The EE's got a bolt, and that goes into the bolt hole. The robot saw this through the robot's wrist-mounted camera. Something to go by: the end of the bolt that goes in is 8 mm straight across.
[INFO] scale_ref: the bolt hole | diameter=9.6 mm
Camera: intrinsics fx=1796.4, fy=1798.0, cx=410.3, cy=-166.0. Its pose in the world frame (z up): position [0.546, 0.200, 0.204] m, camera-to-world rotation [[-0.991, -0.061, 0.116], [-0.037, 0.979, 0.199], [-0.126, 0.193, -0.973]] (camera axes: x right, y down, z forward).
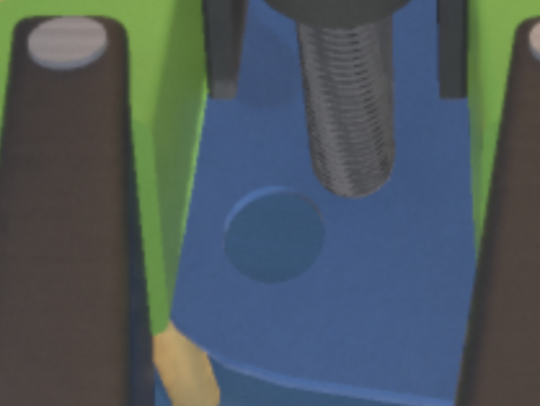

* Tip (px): [353, 160]
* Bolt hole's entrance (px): [274, 233]
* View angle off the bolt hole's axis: 23°
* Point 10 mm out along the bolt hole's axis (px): [264, 190]
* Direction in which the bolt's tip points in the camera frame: [0.00, 0.56, 0.83]
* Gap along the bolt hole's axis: 2.7 mm
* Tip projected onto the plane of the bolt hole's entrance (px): [354, 172]
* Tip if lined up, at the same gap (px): [271, 222]

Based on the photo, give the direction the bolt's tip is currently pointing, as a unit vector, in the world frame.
[0.06, 0.71, -0.70]

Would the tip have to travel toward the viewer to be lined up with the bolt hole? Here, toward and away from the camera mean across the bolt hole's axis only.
Yes

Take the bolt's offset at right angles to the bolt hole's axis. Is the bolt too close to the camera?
No.

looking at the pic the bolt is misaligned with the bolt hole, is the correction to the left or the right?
to the left

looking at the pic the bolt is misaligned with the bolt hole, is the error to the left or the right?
to the right

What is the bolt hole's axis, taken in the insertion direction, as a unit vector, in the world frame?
[0.04, 0.72, -0.69]
